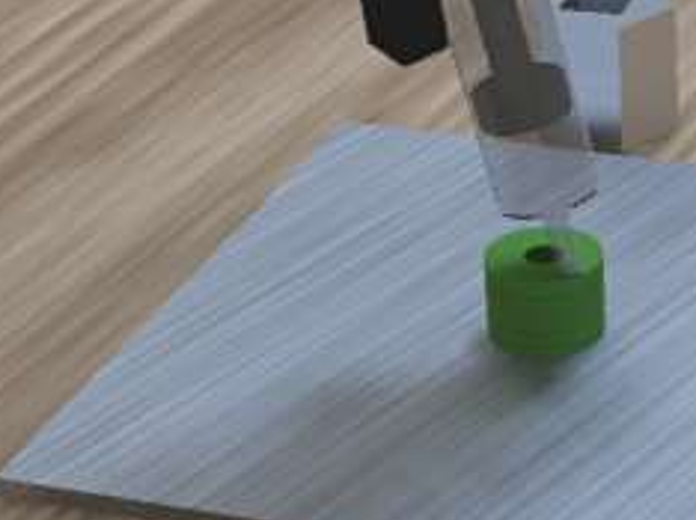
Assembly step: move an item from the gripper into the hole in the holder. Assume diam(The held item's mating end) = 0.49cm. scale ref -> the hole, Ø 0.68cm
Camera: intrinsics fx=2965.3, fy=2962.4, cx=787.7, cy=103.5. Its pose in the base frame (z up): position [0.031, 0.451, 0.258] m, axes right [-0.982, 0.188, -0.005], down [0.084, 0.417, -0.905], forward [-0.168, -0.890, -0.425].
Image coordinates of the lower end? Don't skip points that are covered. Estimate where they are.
x=570, y=270
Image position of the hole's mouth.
x=543, y=254
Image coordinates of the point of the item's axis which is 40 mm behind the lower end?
x=509, y=57
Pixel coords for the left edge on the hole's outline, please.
x=523, y=255
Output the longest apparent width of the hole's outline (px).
39 px
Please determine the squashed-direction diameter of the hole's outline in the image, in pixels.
18 px
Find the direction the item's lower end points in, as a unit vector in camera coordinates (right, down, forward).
[0.22, 0.90, 0.38]
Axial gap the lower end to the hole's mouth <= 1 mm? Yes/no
yes
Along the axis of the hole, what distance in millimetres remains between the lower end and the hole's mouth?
0.5 mm
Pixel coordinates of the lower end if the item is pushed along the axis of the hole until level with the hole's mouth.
x=571, y=272
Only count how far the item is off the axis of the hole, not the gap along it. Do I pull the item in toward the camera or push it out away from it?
Push it out away from the camera, 7.2 mm.
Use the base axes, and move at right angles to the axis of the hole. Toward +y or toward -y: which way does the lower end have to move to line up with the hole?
-y
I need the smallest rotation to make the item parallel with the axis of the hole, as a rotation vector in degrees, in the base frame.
[-5, -12, 0]
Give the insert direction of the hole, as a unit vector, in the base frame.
[0.00, 0.00, -1.00]
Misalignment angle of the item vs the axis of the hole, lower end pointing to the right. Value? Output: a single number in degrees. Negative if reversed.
12.4
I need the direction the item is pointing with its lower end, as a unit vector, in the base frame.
[-0.21, 0.08, -0.97]
